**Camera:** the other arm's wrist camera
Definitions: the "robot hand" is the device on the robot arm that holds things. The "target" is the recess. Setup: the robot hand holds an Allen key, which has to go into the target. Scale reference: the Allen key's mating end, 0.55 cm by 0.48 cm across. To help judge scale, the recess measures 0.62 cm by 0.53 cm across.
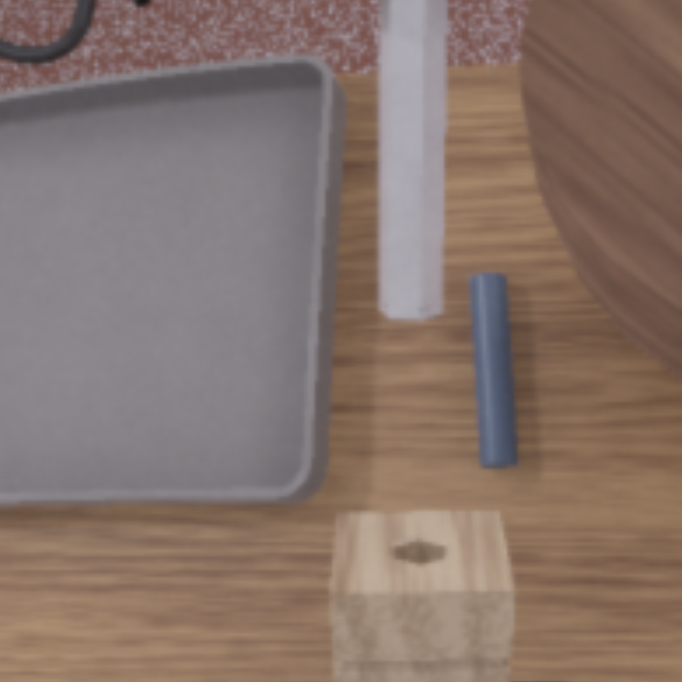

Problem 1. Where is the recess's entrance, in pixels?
x=420, y=548
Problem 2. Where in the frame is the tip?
x=410, y=315
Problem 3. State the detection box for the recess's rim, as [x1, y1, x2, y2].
[394, 536, 447, 561]
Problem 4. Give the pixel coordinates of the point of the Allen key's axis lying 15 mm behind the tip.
x=411, y=145
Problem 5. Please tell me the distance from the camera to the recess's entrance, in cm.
12.0 cm
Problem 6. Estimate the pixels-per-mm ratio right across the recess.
9.8
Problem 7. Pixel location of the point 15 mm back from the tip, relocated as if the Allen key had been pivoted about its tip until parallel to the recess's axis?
x=410, y=145
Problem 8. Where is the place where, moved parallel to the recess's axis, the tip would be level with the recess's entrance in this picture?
x=411, y=582
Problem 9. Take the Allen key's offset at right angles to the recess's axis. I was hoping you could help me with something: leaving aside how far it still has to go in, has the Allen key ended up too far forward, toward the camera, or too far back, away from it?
forward
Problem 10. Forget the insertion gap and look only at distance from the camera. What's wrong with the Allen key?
Too close to the camera.
